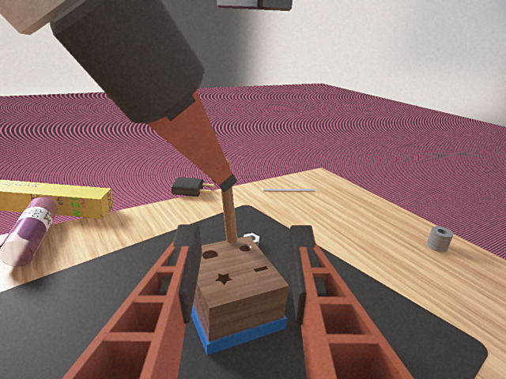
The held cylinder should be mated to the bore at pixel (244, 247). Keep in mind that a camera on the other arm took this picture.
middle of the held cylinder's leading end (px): x=232, y=239
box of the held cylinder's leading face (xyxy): [226, 236, 237, 243]
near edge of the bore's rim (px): x=244, y=250
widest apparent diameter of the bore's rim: 11 px
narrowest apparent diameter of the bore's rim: 7 px
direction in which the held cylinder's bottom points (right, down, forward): [0.06, 0.86, 0.50]
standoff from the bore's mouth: 2.2 mm
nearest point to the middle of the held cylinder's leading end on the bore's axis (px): x=245, y=245
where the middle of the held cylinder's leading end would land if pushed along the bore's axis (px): x=231, y=242
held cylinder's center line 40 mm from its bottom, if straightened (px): x=234, y=198

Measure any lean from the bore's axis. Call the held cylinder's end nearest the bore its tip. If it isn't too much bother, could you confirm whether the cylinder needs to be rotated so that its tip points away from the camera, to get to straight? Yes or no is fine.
No

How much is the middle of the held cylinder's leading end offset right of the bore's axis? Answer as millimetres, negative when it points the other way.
-11.3

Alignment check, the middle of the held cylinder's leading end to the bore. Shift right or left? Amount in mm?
right, 11.3 mm

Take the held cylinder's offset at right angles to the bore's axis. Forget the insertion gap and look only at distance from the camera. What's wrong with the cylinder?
Too far from the camera.

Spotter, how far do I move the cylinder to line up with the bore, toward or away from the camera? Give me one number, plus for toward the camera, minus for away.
+7.1 mm

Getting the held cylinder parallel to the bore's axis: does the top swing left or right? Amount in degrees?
right, 7 degrees

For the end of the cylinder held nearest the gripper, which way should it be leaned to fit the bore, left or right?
right
